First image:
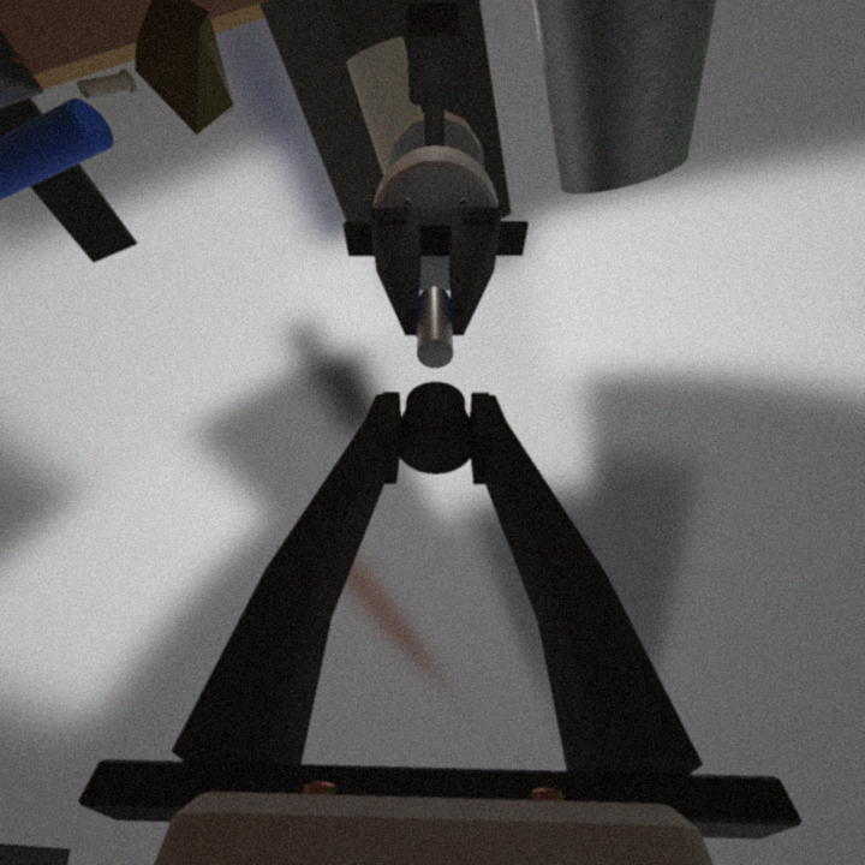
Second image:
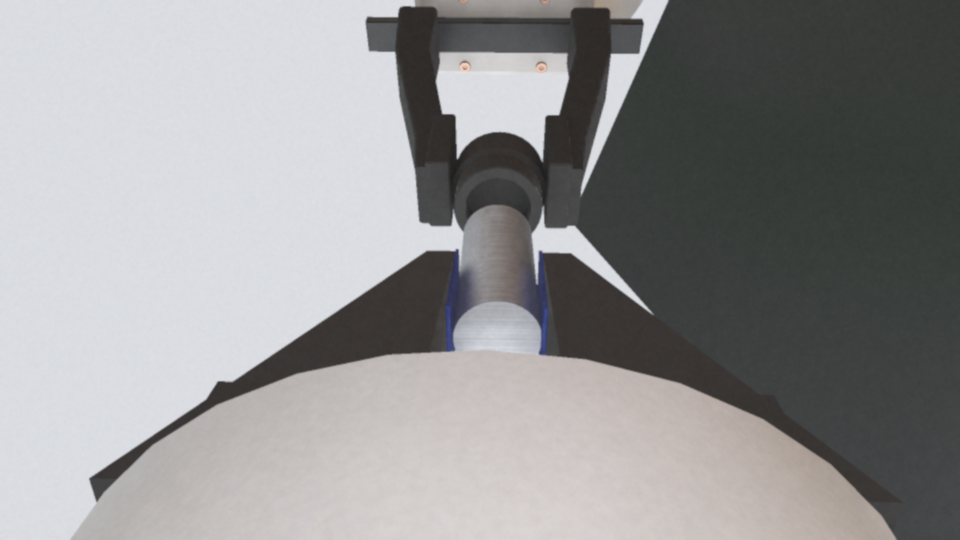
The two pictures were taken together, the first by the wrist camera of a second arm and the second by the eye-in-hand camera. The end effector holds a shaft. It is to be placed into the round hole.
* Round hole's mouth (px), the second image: [497, 209]
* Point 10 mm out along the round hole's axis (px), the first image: [435, 387]
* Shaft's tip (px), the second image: [497, 236]
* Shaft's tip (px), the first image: [435, 354]
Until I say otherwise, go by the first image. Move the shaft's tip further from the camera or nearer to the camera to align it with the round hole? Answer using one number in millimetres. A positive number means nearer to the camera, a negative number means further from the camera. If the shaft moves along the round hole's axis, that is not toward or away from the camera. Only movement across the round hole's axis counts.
-5
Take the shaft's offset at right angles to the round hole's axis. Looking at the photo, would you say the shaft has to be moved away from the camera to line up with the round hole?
Yes
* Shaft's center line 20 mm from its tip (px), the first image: [434, 329]
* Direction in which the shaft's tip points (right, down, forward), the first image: [0.00, 0.76, -0.65]
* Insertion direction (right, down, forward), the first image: [-0.02, 0.75, -0.66]
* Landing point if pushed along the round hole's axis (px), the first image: [434, 394]
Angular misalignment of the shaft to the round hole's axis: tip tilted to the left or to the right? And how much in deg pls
Right, 1.0°
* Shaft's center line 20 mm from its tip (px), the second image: [497, 275]
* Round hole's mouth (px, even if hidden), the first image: [435, 403]
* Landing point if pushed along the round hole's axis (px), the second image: [499, 193]
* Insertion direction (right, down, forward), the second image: [0.04, -0.49, 0.87]
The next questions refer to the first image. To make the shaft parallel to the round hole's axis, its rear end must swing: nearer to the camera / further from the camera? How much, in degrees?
Further, 0.4°
